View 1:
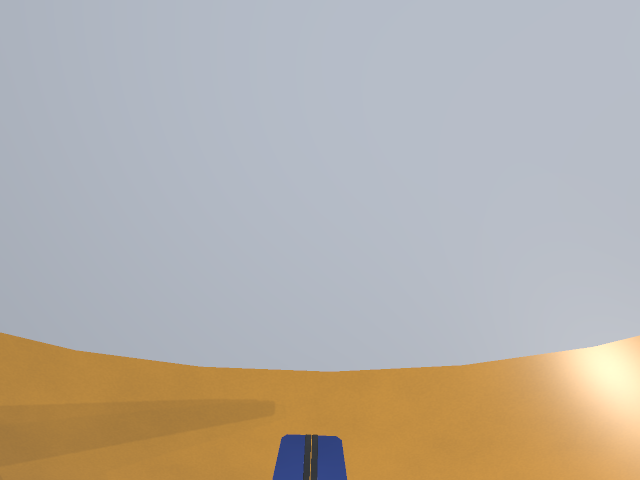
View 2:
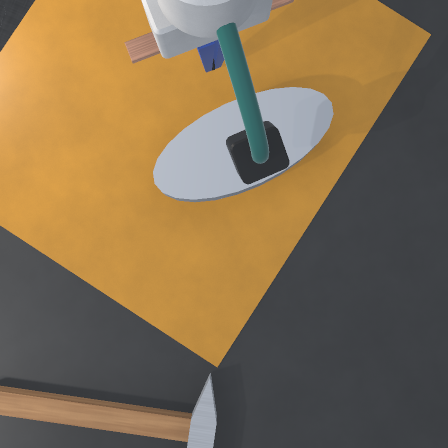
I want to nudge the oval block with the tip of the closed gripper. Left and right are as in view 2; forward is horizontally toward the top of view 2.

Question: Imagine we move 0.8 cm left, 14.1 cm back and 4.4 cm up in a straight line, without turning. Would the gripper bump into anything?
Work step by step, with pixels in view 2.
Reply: Path of the gripper's tip: (212, 67) to (201, 210)
Height above the table: 1.4 cm to 5.7 cm
After 4.6 cm, a finger hits the oval block at (218, 108).
Answer: Yes.
